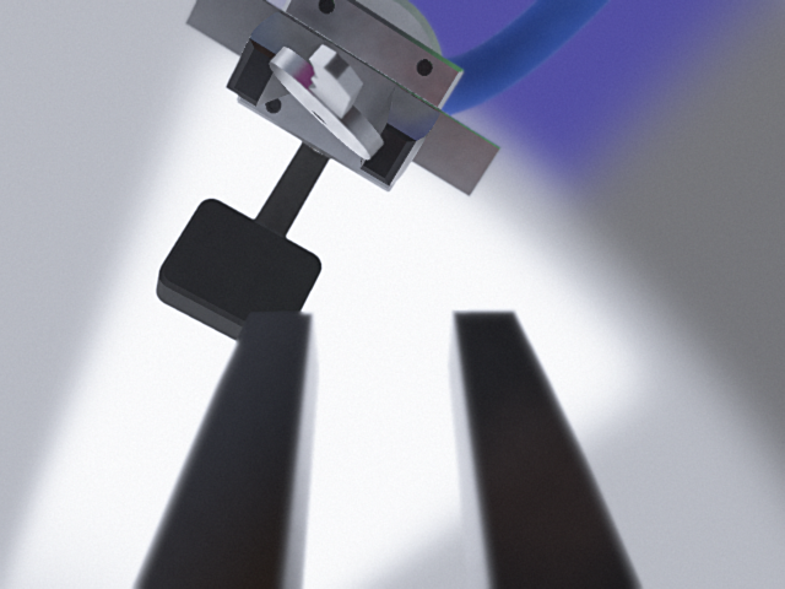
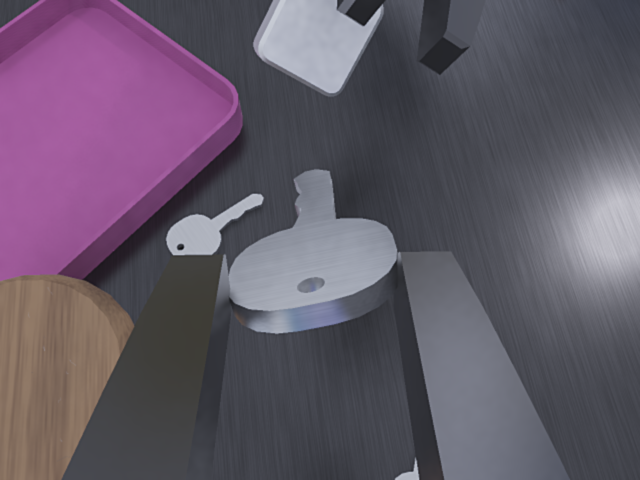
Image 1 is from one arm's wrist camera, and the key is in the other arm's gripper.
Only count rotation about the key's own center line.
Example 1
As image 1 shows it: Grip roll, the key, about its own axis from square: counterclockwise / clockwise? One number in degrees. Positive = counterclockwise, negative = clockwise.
-12

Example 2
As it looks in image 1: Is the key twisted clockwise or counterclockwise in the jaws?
Clockwise

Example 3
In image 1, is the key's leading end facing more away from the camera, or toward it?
Toward

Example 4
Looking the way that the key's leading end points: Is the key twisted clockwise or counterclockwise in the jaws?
Counterclockwise

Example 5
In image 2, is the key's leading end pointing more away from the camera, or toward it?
Away

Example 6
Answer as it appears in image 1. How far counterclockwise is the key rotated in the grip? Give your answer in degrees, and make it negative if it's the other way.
-12
